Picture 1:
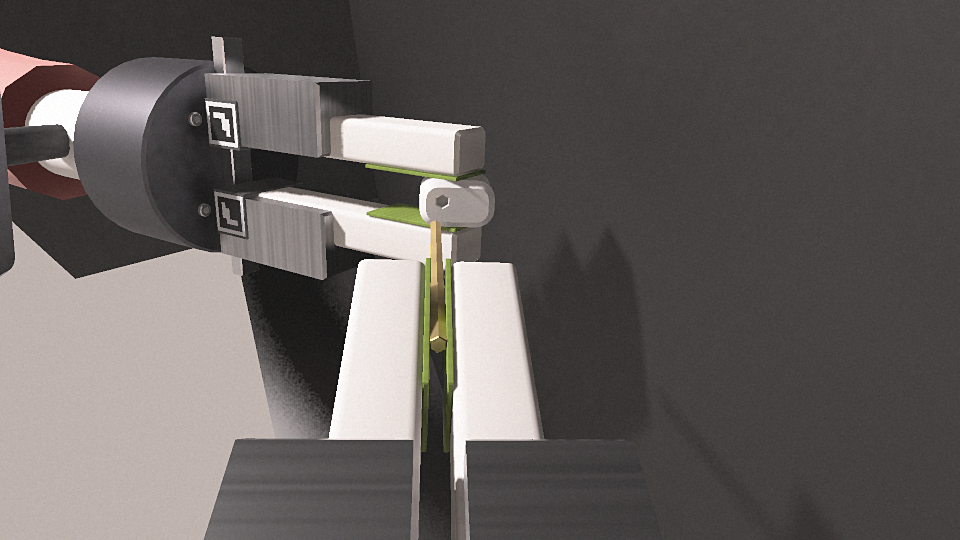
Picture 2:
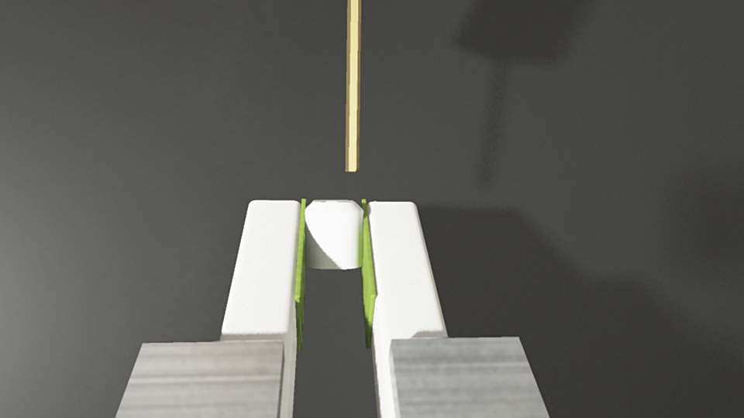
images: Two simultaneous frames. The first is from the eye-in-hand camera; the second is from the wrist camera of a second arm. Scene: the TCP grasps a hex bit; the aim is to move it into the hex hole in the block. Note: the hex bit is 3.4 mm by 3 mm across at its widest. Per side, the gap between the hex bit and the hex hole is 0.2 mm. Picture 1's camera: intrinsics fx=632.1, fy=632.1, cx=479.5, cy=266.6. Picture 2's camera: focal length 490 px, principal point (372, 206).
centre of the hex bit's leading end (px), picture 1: (435, 225)
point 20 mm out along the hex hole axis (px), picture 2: (331, 123)
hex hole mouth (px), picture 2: (330, 201)
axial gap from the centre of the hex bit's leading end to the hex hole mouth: 8 mm
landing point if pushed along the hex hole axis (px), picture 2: (351, 202)
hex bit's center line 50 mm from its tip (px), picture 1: (436, 285)
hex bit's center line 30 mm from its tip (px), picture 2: (353, 51)
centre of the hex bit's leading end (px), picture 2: (352, 171)
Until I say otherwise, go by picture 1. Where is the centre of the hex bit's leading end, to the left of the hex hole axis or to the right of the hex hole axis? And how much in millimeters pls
left, 2 mm
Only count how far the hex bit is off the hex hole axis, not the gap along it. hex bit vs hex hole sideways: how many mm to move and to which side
2 mm, right
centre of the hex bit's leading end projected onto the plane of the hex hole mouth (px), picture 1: (435, 218)
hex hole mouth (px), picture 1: (442, 201)
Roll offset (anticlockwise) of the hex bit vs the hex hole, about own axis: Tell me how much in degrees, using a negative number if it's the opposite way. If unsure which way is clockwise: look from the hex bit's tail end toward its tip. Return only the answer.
-1
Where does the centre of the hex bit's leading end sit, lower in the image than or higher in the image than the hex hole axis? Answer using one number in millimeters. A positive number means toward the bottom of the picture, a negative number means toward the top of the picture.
+5
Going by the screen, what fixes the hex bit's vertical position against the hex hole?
Bring it higher
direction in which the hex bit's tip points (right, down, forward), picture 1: [-0.07, -0.32, 0.94]
